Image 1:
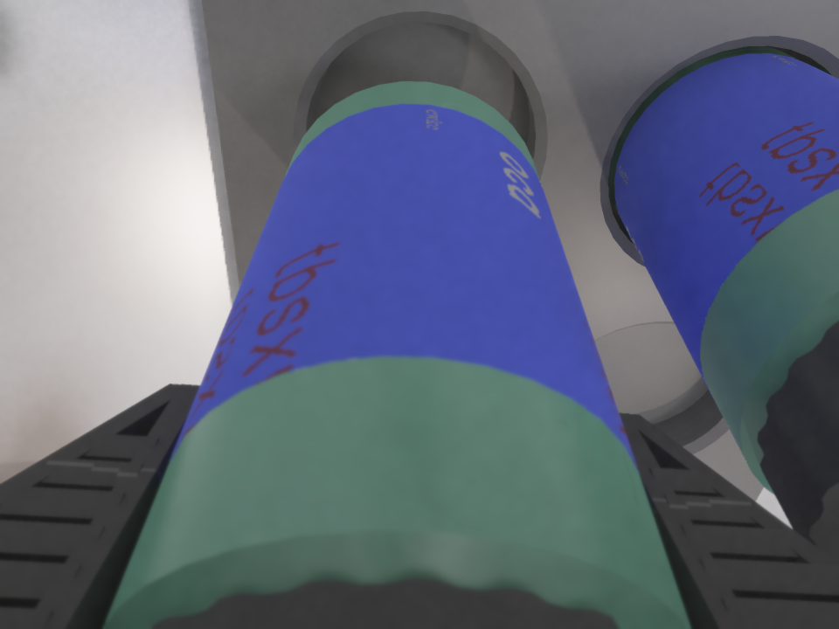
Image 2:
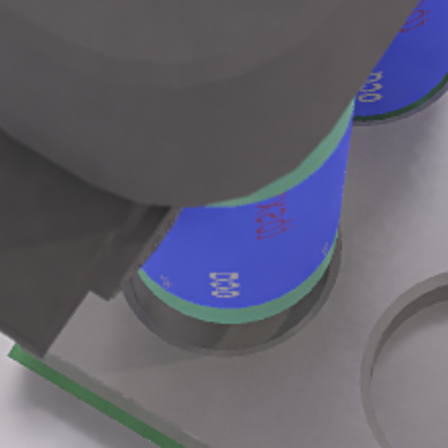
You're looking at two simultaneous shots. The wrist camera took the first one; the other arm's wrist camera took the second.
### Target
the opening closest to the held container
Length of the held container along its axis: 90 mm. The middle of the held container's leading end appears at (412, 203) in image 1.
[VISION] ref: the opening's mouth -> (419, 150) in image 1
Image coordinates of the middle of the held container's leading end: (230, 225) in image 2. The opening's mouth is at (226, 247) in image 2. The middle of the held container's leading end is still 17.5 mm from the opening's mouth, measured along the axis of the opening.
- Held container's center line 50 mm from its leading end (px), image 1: (406, 425)
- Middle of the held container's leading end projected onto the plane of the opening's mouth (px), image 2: (238, 254)

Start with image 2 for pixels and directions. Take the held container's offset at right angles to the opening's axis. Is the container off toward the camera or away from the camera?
toward the camera

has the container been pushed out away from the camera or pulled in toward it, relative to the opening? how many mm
pulled in toward the camera, 2.3 mm
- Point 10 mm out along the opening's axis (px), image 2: (221, 231)
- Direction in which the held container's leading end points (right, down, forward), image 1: [0.00, -0.62, 0.79]
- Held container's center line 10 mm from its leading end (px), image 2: (229, 207)
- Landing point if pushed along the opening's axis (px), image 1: (417, 165)
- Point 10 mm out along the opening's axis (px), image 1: (417, 170)

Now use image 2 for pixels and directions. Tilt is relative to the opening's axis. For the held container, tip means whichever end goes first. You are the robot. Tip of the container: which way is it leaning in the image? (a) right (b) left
b

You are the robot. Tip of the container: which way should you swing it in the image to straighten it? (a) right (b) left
a
